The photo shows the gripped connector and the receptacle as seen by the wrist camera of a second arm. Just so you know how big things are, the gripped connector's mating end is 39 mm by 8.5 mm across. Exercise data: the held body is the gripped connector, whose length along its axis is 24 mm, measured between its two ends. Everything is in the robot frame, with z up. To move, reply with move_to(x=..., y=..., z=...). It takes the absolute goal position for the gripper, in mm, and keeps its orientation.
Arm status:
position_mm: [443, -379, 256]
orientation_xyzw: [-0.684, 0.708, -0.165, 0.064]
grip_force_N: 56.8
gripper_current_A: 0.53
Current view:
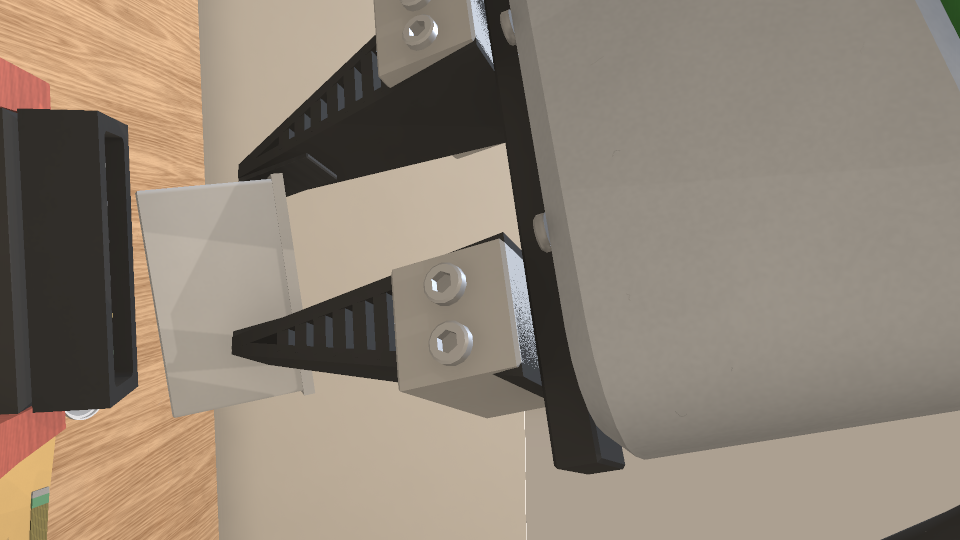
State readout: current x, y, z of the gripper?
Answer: [443, -379, 256]
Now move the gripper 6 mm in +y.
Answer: move_to(x=443, y=-373, z=256)
